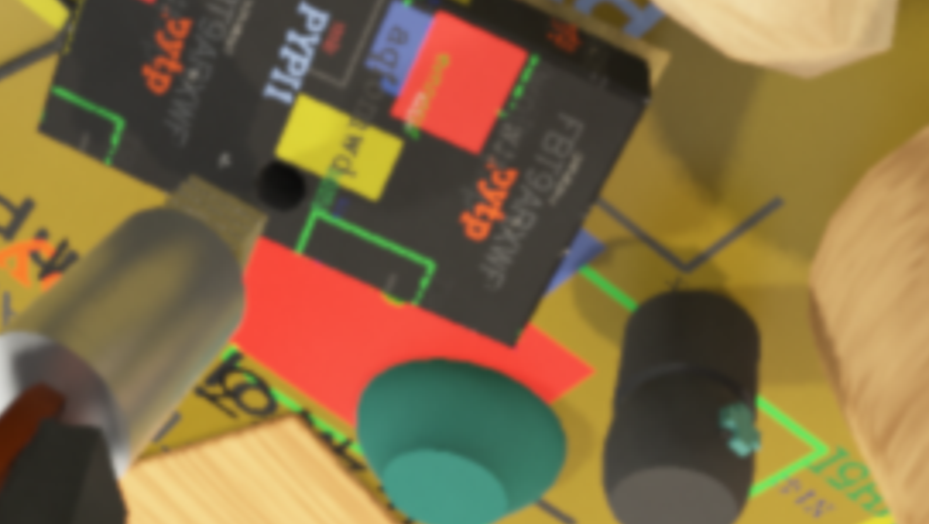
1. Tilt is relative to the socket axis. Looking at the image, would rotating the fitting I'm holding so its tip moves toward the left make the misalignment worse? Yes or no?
No
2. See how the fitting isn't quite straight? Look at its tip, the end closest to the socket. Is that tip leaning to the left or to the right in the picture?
Right
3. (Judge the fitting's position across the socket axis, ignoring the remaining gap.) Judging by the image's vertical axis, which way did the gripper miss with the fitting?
Down
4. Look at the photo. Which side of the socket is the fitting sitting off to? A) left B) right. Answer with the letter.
A
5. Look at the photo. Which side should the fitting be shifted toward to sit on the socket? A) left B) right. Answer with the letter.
B
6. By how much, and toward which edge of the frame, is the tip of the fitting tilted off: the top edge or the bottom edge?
2° toward the bottom edge
